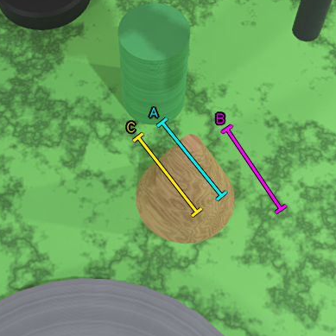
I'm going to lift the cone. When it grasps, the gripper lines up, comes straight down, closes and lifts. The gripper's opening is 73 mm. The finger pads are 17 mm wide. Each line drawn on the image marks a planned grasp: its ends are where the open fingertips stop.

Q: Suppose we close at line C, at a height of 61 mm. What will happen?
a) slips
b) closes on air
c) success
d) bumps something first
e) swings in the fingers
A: a
